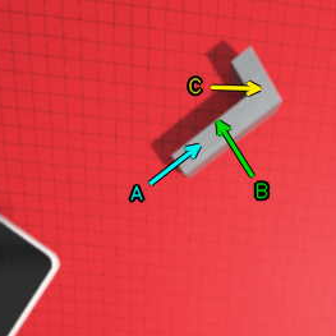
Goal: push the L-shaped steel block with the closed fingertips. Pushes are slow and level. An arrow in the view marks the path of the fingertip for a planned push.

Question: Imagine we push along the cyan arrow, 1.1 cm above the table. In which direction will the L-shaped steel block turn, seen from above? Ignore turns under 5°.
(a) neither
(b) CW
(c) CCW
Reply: a
